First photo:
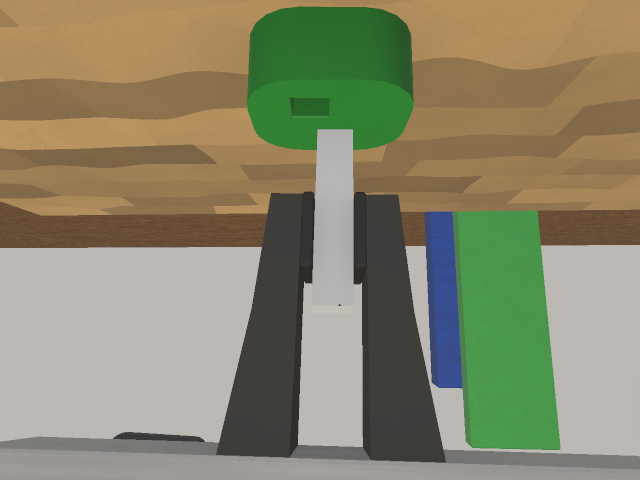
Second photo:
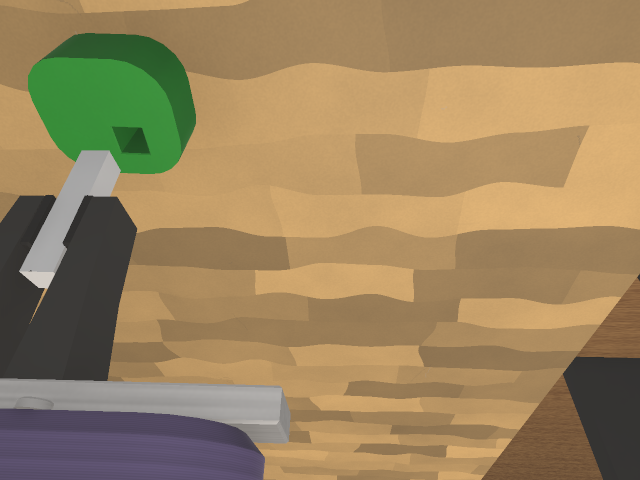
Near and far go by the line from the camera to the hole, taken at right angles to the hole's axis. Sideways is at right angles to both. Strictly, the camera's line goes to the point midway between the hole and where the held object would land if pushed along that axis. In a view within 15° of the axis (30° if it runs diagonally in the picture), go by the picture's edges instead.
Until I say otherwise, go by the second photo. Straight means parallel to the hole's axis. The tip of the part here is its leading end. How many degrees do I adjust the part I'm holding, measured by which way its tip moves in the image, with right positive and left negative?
7°

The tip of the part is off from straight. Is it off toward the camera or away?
toward

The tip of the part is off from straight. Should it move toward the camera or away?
away

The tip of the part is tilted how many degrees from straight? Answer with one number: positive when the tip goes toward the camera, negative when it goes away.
+6°

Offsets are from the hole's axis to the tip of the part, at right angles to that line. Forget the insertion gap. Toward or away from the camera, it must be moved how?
Toward the camera

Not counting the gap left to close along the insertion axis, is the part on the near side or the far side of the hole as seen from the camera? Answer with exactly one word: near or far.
far

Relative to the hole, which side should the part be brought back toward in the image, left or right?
Right

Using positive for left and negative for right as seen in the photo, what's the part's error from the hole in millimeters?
+3.0 mm
